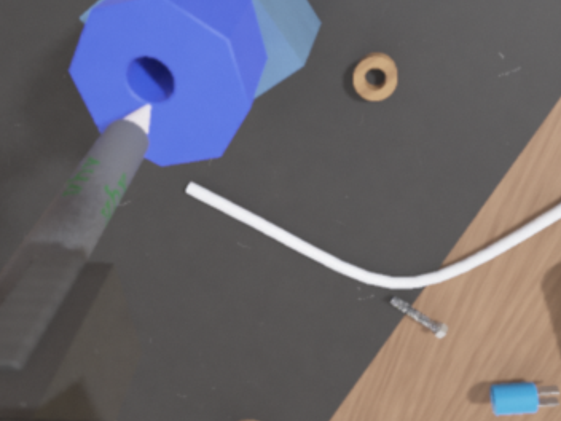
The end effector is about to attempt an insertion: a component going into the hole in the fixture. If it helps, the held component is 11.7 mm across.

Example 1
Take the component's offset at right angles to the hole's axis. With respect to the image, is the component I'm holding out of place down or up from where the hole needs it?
down

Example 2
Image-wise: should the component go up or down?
Up

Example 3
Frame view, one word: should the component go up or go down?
up

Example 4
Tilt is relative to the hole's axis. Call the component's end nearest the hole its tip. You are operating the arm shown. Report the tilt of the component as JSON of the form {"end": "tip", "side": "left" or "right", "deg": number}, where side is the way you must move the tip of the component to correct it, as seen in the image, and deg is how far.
{"end": "tip", "side": "right", "deg": 2.0}
